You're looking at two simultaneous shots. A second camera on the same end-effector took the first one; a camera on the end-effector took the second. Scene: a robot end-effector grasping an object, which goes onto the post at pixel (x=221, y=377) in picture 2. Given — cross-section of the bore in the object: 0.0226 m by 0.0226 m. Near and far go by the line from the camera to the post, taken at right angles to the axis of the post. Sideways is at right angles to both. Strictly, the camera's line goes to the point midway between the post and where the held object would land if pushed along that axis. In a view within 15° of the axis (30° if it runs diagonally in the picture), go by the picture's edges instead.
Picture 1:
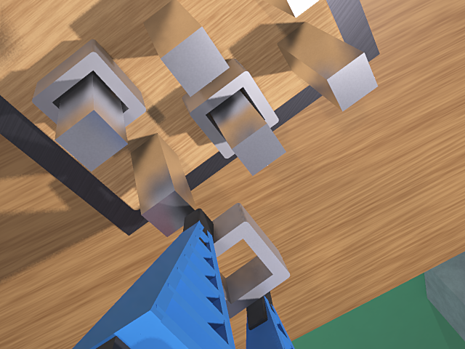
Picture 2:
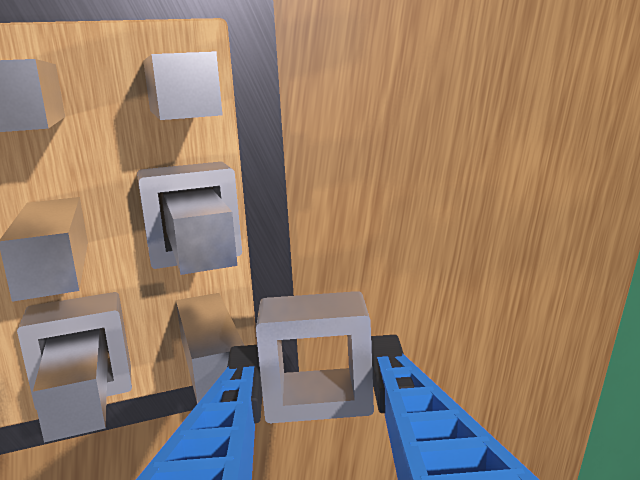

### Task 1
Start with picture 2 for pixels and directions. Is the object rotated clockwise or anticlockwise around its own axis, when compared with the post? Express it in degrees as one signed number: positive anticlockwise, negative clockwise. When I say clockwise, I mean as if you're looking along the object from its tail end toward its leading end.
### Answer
0

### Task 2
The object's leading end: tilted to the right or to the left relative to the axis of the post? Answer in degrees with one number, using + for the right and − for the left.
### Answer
16

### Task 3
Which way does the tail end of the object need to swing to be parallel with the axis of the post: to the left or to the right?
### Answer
right

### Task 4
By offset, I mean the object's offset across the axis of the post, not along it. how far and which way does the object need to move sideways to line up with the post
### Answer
33.1 mm left
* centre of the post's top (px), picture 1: [170, 214]
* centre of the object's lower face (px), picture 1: [230, 248]
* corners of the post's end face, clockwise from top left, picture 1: [141, 215], [174, 190], [199, 214], [167, 237]
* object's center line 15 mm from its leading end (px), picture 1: [235, 265]
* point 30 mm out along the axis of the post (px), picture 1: [183, 262]
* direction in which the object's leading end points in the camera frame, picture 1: [-0.13, -0.32, 0.94]
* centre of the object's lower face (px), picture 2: [314, 341]
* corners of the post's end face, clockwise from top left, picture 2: [191, 359], [245, 348], [250, 394], [198, 406]
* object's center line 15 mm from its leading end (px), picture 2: [315, 362]
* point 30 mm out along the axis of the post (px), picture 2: [239, 427]
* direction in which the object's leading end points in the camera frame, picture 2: [-0.04, -0.28, 0.96]
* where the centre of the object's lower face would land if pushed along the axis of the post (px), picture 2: [308, 333]
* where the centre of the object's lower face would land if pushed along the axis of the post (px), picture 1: [226, 239]
